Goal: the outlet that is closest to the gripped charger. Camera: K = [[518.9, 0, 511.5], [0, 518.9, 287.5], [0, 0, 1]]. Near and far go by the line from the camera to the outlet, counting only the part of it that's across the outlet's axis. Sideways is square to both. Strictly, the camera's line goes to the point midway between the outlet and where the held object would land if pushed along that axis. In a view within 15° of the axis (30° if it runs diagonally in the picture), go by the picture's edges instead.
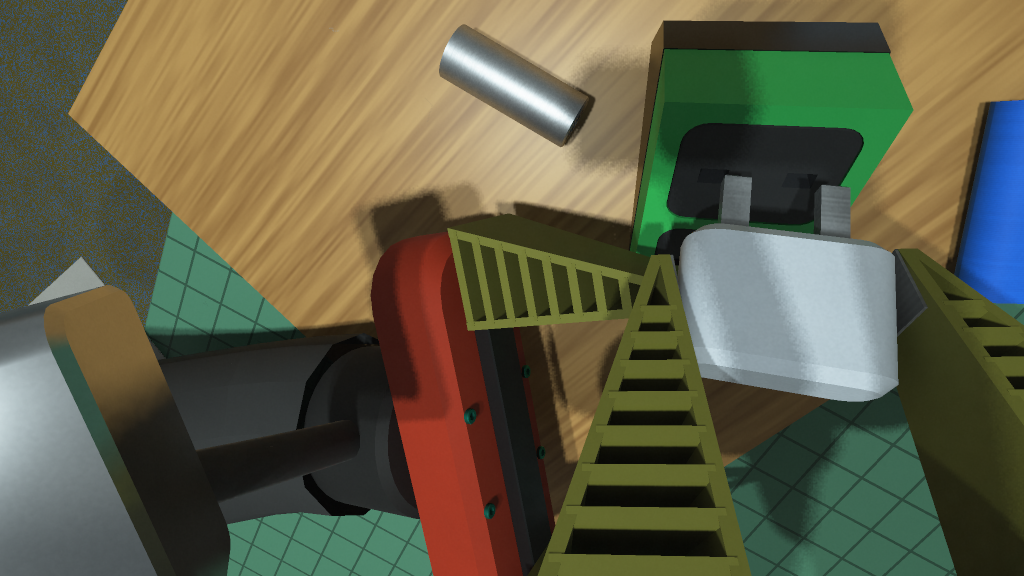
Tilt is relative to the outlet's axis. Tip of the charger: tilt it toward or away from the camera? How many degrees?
Away, 13°

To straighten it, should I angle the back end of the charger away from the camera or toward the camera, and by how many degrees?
Toward the camera, 13 degrees

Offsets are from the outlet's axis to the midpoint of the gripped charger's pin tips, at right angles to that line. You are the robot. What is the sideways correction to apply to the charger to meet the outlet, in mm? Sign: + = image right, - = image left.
-6 mm

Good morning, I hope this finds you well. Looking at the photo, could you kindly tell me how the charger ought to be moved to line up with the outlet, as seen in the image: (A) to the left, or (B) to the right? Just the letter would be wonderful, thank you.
A

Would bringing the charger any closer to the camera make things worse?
Yes

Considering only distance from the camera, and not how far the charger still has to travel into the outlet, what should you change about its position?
Move it farther from the camera

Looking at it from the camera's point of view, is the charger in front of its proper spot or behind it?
front

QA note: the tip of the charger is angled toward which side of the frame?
Right

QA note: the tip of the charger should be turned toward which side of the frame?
Left
